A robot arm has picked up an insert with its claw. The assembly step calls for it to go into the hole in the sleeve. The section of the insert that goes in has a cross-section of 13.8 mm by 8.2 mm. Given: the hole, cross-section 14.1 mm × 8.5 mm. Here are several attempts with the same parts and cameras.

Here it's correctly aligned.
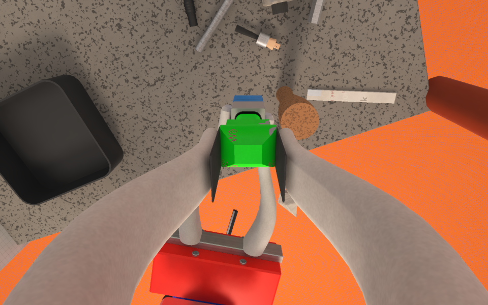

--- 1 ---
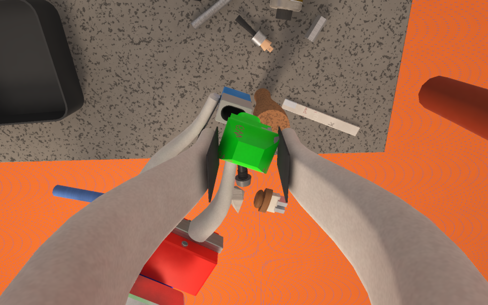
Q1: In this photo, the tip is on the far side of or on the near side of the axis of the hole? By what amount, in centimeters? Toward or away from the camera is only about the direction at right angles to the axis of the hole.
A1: Far side, 0.11 cm

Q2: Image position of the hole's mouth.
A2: (233, 114)

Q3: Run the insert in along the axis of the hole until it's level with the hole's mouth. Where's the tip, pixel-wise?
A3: (247, 116)

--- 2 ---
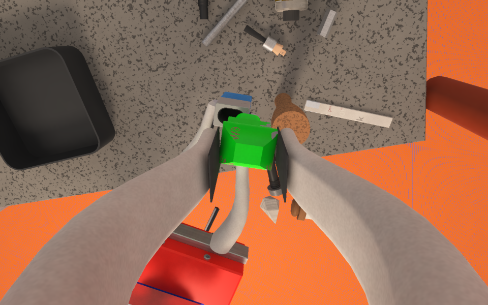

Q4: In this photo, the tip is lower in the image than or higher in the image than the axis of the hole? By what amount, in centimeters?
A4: Lower, 0.14 cm

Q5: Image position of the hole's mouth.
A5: (230, 116)

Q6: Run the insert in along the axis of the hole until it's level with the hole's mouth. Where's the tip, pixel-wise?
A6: (248, 119)

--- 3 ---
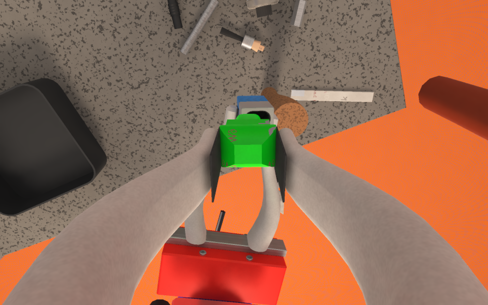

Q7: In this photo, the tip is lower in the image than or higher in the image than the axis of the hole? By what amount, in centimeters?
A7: Higher, 0.11 cm

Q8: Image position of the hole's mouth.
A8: (257, 118)

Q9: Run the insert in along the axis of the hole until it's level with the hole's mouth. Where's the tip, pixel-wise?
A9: (247, 117)

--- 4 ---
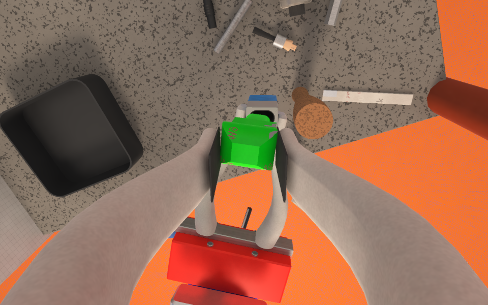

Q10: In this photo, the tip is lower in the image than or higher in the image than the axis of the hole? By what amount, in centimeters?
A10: Higher, 0.15 cm

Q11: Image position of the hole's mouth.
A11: (261, 118)

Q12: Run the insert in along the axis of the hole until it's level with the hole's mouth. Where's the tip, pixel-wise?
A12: (258, 115)

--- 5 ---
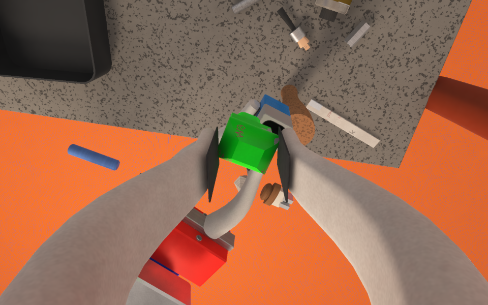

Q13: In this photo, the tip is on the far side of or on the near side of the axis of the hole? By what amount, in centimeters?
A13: Near side, 0.72 cm

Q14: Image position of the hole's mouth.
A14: (273, 130)

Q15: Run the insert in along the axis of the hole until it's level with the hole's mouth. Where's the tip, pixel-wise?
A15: (248, 117)
